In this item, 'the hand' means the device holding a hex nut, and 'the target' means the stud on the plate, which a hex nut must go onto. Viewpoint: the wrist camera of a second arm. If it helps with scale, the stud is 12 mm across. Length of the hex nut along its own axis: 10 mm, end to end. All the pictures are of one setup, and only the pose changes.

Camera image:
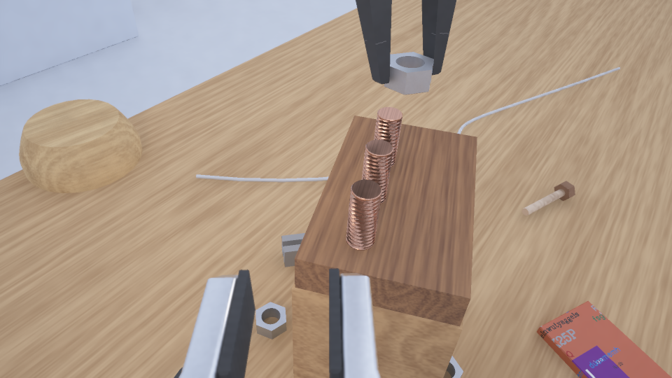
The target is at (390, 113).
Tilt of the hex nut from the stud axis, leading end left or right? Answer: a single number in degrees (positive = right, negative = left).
3
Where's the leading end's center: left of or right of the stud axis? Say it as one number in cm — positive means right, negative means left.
0.58
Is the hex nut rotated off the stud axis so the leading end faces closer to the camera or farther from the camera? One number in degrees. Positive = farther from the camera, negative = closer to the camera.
-2
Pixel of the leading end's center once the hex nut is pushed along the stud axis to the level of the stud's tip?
(403, 111)
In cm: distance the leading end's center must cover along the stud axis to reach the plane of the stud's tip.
1.42 cm

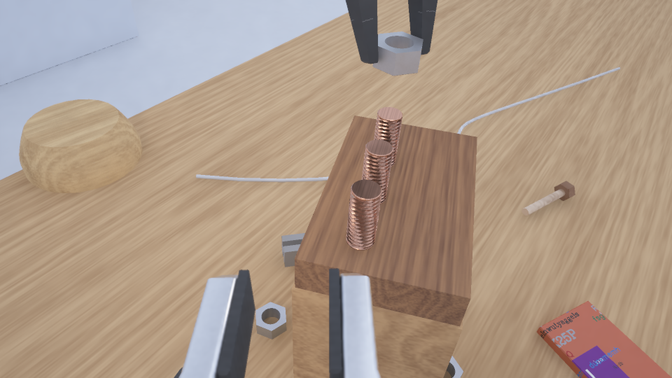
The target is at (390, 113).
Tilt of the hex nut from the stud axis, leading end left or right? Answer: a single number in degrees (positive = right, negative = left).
1
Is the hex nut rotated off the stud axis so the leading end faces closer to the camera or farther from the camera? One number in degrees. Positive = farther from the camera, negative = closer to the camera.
1
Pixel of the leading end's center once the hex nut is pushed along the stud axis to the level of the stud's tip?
(390, 107)
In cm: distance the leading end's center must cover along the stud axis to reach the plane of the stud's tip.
2.16 cm

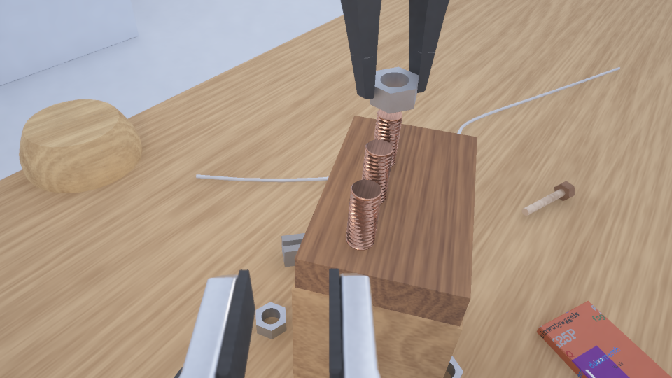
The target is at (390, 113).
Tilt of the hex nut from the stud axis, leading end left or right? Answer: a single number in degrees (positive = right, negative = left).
4
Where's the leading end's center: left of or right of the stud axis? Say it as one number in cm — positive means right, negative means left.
0.06
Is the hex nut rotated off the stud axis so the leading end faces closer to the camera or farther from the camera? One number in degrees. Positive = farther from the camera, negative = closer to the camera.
3
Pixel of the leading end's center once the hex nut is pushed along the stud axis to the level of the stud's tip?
(391, 115)
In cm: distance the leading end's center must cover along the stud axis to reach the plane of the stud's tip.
0.78 cm

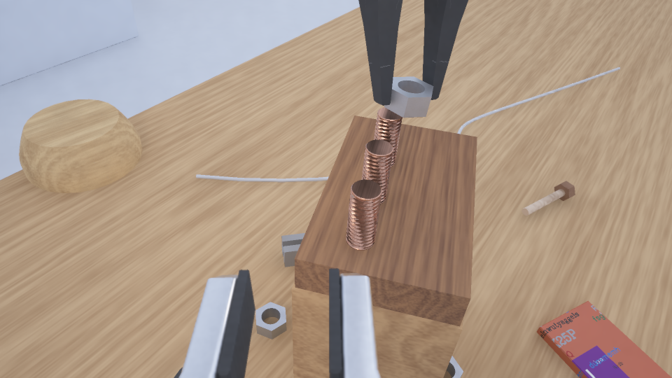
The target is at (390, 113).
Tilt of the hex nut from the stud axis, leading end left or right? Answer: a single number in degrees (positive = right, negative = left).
-4
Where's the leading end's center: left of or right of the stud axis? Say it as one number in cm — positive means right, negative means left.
0.69
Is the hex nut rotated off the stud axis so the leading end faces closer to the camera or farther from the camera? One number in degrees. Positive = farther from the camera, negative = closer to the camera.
-3
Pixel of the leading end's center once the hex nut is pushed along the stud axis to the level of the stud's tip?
(405, 109)
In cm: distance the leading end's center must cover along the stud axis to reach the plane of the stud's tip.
0.16 cm

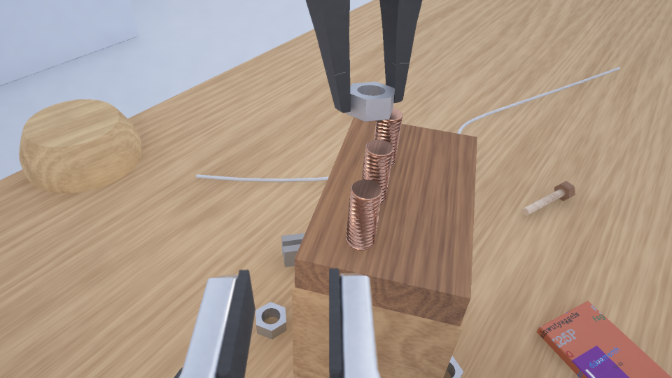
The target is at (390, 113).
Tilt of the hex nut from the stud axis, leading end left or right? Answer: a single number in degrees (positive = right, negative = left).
2
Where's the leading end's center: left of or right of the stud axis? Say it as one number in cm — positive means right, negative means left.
-0.92
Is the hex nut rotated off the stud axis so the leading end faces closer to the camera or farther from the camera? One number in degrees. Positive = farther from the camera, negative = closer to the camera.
-7
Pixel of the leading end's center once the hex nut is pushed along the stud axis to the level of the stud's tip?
(369, 115)
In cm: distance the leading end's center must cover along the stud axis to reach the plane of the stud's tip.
0.20 cm

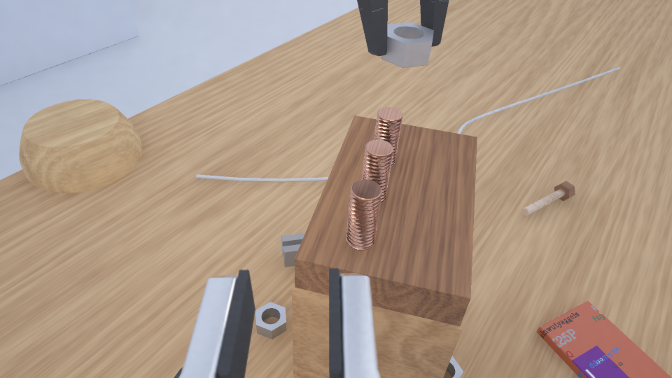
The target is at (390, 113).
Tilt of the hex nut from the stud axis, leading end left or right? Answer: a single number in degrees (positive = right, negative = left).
0
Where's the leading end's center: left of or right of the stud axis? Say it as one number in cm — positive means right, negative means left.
0.29
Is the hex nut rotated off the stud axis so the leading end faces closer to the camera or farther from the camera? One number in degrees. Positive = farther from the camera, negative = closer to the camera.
0
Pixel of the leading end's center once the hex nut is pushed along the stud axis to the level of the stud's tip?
(396, 115)
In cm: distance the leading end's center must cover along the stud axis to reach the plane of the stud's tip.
2.86 cm
